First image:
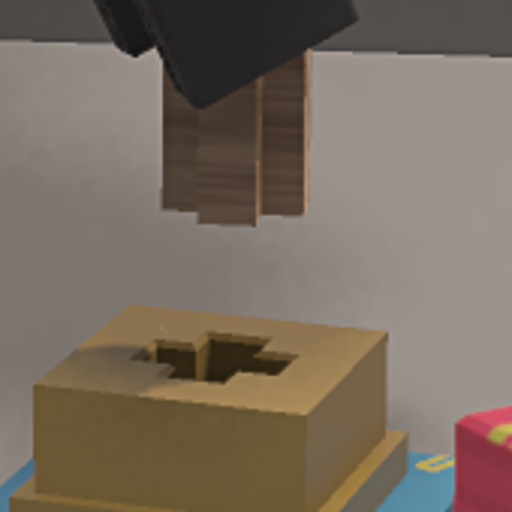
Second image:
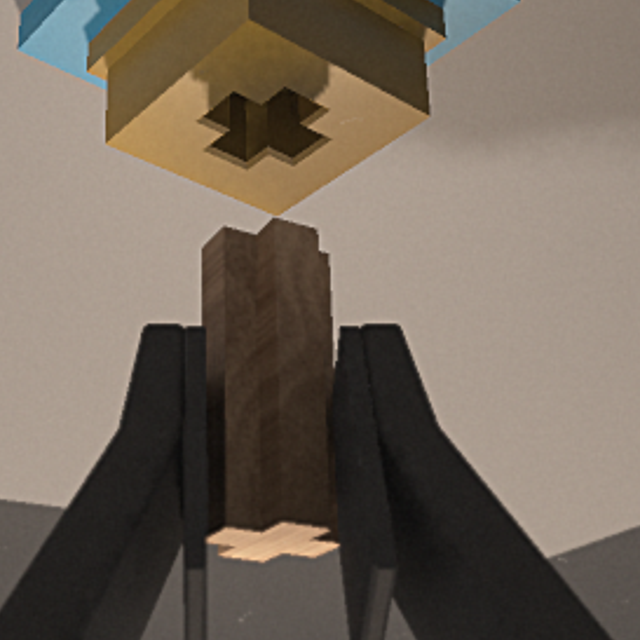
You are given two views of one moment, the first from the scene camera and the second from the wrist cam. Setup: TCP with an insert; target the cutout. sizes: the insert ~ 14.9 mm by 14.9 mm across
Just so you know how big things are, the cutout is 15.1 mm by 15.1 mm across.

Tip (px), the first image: (236, 205)
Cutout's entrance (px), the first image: (214, 357)
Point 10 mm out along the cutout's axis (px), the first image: (215, 265)
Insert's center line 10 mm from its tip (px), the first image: (237, 112)
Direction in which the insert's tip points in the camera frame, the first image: [-0.01, 0.98, 0.21]
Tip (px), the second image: (265, 251)
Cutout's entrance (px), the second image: (264, 130)
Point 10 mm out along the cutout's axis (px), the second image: (266, 198)
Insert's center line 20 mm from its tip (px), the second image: (269, 399)
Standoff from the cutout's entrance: 16 mm
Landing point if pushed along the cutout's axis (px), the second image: (262, 140)
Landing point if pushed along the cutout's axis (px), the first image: (234, 355)
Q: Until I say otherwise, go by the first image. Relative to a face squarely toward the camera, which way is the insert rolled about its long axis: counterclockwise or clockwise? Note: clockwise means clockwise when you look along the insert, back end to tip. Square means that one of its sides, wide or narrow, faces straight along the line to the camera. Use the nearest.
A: Clockwise
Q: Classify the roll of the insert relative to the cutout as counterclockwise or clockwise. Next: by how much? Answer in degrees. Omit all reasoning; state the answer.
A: 10.7 degrees counterclockwise
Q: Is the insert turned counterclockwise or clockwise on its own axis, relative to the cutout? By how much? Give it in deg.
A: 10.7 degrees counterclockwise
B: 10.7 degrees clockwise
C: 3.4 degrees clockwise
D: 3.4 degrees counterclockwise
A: A
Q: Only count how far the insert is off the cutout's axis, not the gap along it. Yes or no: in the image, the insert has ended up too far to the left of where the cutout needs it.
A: No
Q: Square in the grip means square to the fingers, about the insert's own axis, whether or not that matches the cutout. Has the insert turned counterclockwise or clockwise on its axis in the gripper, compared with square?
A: Clockwise
